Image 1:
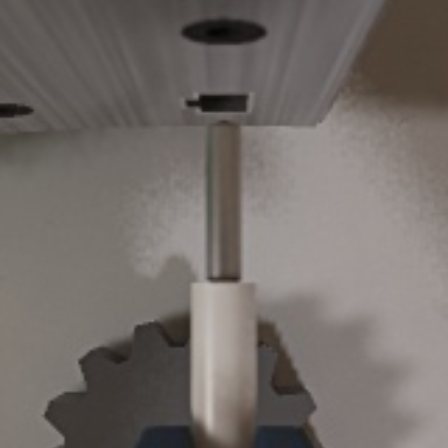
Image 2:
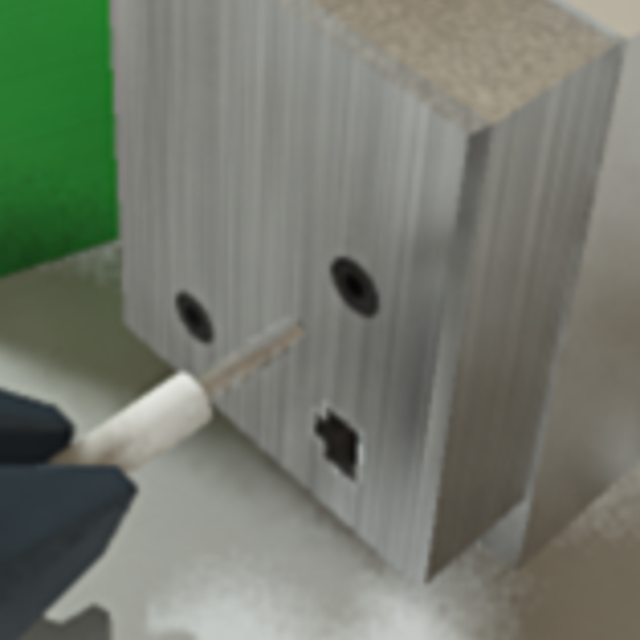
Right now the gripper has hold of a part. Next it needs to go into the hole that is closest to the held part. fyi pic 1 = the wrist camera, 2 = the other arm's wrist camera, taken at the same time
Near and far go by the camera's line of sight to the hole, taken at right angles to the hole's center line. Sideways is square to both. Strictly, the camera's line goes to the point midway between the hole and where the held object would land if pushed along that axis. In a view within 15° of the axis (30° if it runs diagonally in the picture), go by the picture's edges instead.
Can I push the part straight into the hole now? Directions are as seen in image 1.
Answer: Yes. It's lined up and straight, so guide it straight in.
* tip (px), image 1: (224, 123)
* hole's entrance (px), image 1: (224, 32)
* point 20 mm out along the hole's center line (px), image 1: (224, 203)
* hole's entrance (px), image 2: (355, 286)
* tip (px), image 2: (297, 326)
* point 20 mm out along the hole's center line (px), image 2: (246, 361)
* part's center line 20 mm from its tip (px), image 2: (181, 405)
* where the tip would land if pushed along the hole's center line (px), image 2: (355, 286)
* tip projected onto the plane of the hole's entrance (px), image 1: (224, 32)
